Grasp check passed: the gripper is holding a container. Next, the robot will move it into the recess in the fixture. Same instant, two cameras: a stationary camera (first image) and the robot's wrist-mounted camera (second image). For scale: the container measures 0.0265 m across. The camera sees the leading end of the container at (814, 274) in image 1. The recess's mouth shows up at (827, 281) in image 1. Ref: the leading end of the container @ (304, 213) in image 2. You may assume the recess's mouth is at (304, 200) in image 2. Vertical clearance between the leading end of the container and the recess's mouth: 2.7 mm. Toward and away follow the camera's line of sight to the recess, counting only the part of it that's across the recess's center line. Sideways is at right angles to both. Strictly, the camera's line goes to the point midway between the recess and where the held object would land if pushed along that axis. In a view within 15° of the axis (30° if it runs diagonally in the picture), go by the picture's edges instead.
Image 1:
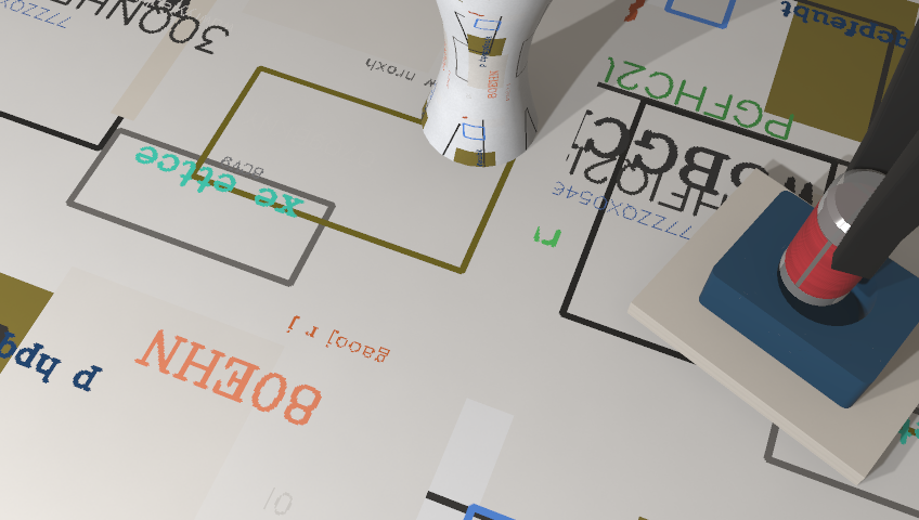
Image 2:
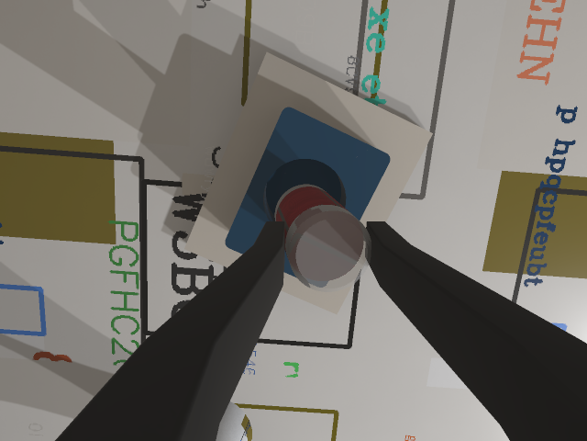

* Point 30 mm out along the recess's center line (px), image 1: (856, 238)
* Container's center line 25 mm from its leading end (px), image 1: (837, 245)
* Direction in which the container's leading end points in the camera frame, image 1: [-0.01, 0.41, 0.91]
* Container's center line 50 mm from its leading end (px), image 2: (327, 247)
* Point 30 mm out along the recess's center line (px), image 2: (306, 216)
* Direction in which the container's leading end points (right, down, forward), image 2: [-0.12, -0.23, 0.96]
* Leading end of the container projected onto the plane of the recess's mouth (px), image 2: (304, 212)
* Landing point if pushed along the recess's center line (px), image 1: (812, 277)
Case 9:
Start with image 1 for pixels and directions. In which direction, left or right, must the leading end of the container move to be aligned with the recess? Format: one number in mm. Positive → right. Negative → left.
5.1
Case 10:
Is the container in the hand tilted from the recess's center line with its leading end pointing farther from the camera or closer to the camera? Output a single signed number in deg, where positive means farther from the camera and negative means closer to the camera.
7
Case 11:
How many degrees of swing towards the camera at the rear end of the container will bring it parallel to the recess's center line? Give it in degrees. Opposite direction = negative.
-7
